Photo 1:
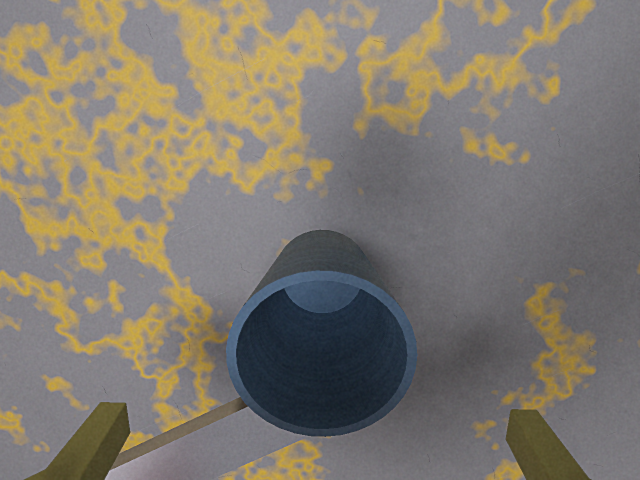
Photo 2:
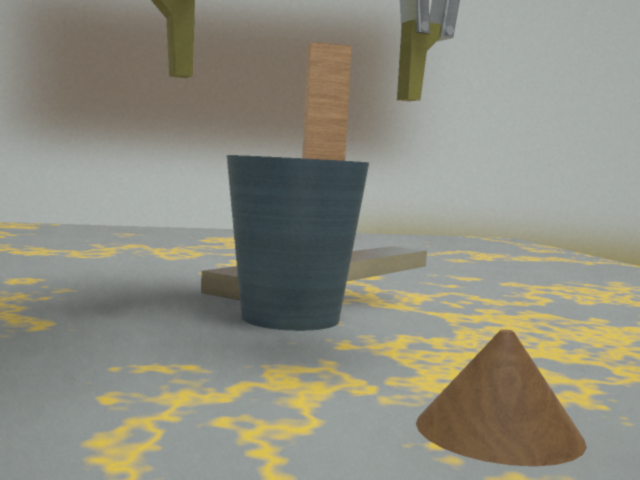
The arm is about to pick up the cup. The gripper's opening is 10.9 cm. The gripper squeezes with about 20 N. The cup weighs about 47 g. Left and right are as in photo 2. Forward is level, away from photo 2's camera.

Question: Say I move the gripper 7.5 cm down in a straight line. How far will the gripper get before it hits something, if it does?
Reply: All the way
